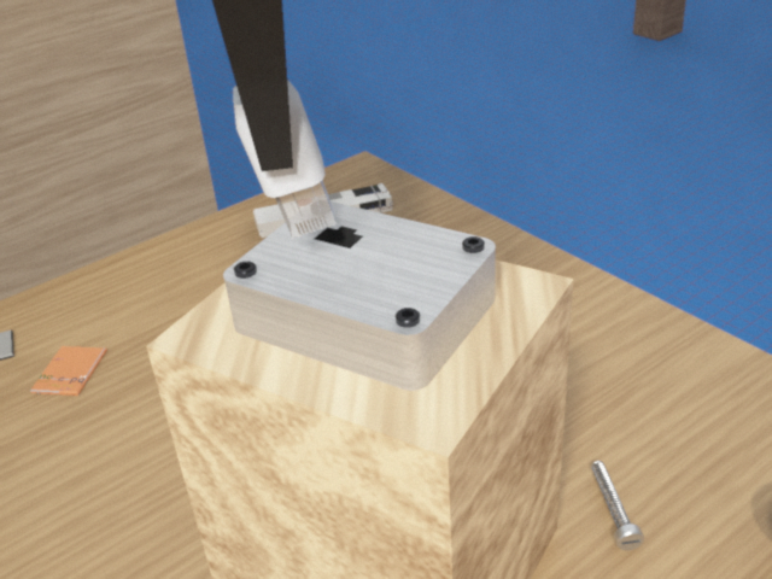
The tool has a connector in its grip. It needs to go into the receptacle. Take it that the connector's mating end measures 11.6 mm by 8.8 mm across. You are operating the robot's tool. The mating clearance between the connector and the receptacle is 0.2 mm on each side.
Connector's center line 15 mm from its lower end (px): [294, 176]
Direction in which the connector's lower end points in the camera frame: [0.26, 0.72, 0.64]
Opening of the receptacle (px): [338, 237]
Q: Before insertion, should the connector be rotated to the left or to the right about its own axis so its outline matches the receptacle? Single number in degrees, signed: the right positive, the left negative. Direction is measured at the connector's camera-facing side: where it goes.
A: -39
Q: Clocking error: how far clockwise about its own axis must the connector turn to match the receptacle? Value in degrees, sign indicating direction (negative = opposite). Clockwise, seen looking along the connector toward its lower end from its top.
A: 39
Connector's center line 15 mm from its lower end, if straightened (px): [306, 171]
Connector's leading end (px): [313, 224]
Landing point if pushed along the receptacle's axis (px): [318, 266]
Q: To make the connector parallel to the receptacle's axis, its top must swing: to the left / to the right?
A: Right
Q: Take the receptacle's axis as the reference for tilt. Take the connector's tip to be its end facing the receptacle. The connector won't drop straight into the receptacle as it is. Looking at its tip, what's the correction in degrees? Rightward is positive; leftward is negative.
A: -12°
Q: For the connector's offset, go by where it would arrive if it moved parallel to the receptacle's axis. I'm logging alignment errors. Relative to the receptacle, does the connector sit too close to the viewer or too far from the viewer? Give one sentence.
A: It sits too close to the viewer.
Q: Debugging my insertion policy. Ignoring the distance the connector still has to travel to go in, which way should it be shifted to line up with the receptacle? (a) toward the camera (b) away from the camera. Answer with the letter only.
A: b
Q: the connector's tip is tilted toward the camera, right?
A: no
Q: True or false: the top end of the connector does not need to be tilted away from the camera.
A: False
